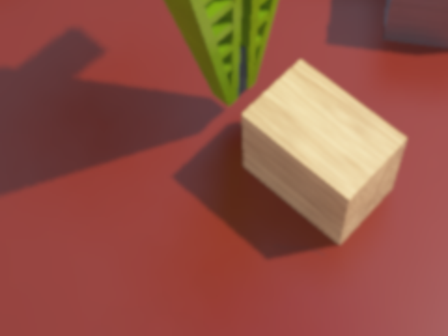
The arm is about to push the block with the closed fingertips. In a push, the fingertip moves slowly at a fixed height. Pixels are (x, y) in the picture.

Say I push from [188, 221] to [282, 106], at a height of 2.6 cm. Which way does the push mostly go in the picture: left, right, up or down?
up

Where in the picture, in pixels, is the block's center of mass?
[320, 153]

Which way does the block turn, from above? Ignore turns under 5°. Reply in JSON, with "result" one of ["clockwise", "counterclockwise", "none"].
{"result": "clockwise"}
